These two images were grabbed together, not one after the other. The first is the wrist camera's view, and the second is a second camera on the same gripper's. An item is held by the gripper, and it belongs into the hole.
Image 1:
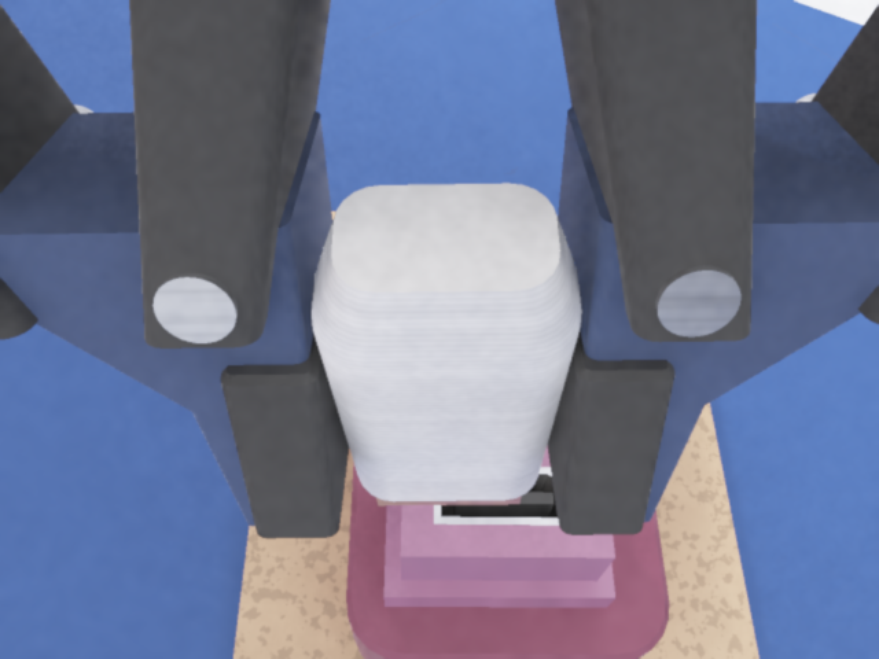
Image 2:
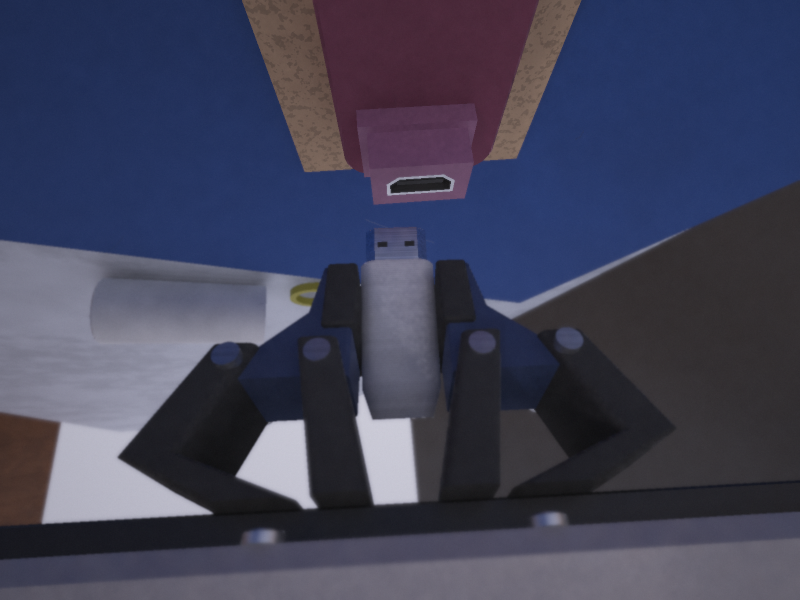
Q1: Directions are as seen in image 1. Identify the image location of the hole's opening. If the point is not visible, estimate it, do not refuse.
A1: [505, 495]

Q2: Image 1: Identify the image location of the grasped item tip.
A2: [448, 483]

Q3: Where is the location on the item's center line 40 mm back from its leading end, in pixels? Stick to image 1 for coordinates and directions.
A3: [445, 261]

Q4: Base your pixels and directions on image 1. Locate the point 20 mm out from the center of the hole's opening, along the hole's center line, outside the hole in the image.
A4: [527, 421]

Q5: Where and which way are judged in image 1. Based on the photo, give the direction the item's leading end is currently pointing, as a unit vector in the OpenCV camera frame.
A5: [0.01, 0.49, 0.87]

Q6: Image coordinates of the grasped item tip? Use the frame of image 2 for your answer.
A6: [395, 231]

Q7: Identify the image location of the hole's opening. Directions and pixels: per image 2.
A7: [420, 184]

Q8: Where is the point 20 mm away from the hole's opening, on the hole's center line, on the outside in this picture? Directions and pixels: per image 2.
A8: [429, 260]

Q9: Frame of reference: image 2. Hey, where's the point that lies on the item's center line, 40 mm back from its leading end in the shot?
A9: [402, 406]

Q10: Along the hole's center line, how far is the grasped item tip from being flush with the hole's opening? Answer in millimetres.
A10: 10.7 mm

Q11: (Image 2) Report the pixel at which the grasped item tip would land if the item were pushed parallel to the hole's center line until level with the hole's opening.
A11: [392, 193]

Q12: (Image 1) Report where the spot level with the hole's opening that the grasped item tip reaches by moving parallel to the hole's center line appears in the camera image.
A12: [444, 517]

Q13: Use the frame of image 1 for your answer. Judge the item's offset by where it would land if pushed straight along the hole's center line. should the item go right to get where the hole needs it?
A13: yes

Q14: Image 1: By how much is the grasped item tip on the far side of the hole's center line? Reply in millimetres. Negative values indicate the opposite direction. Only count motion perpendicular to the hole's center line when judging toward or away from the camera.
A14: -4.2

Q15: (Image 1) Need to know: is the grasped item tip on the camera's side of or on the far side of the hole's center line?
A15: camera's side

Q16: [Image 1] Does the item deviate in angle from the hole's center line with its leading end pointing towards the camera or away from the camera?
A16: away

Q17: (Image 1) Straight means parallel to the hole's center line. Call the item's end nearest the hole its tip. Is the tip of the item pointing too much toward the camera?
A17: No

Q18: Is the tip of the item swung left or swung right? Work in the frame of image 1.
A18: It's swung right.

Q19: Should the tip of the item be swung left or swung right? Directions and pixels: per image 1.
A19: It should be swung left.

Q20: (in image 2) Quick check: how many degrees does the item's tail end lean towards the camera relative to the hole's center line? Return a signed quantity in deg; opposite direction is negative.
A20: -2

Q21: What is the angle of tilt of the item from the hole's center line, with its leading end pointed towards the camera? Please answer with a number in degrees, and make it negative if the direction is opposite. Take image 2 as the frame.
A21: 2

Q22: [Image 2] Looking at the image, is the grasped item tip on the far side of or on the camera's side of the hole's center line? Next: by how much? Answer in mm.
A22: far side, 2.2 mm

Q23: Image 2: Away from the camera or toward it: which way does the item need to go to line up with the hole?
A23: toward

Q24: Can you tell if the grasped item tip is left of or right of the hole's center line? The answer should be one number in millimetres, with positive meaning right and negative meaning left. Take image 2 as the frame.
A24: -7.2

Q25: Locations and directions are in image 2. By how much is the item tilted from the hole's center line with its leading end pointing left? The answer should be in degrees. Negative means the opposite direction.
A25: -3

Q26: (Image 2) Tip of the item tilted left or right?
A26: Right
